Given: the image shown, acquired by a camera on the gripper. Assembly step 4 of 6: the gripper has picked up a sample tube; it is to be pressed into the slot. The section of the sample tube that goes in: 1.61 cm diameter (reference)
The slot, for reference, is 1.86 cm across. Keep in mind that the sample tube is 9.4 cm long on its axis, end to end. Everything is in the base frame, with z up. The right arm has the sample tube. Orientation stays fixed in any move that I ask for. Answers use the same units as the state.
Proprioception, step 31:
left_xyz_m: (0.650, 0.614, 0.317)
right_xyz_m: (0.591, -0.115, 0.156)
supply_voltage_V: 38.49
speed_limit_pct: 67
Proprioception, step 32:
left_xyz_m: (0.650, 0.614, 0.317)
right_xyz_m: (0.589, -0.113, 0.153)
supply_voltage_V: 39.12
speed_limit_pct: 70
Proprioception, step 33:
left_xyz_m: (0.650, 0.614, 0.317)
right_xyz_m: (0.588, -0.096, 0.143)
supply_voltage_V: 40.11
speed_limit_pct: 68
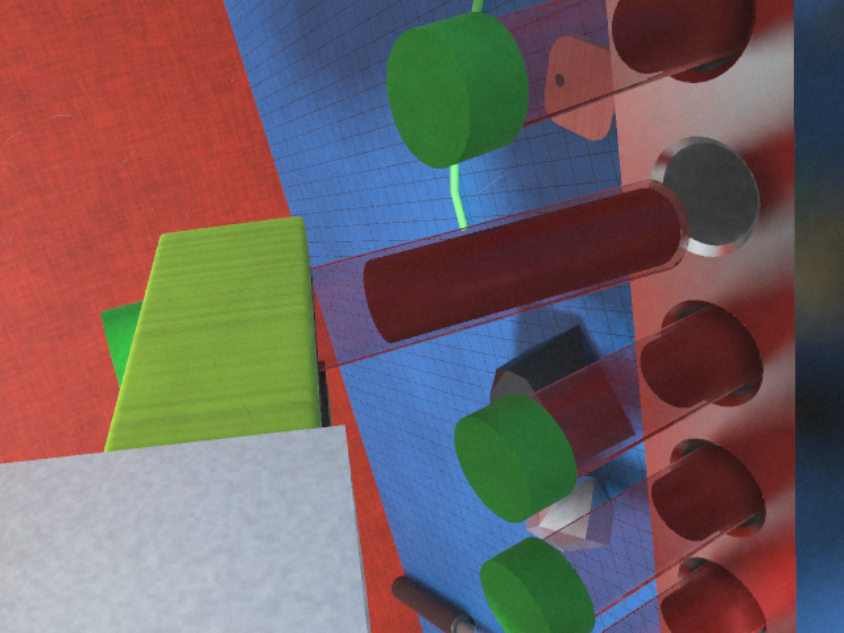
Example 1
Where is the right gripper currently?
(0.588, -0.096, 0.143)
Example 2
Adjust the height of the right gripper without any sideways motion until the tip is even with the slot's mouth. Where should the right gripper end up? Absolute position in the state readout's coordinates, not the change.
(0.588, -0.096, 0.133)
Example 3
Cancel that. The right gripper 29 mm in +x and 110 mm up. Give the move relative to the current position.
(0.029, 0.000, 0.110)
